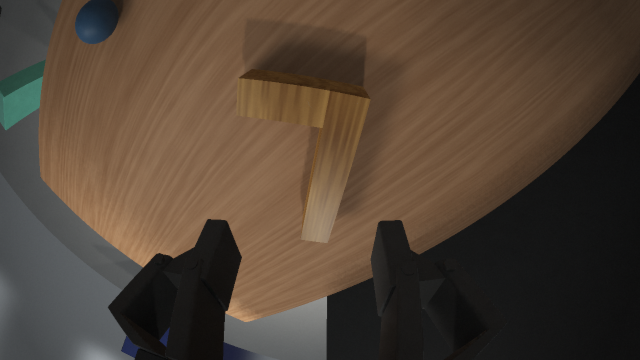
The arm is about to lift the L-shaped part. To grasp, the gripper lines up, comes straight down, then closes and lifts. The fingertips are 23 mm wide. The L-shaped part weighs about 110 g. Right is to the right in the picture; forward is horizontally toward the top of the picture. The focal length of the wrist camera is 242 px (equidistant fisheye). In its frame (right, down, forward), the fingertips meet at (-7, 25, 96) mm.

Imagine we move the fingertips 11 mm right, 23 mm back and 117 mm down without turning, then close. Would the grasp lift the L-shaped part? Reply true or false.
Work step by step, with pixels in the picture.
Open fingertips: (293, 151) and (361, 150)
Their height above the table: 8 mm
Way in: clear.
The fingers overlap it by 26 mm from their tips.
Width at the pads: 31 mm
Once gripped, the pads press on it head-on.
Weight: about 110 g
Center of mass: (316, 151), 13 mm horizontally from the middle of where it's gripped
The pads can hold that.
Answer: true

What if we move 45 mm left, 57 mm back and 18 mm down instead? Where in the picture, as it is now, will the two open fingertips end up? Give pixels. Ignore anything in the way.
(202, 268) and (283, 276)

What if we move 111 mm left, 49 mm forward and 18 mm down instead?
(68, 136) and (124, 122)
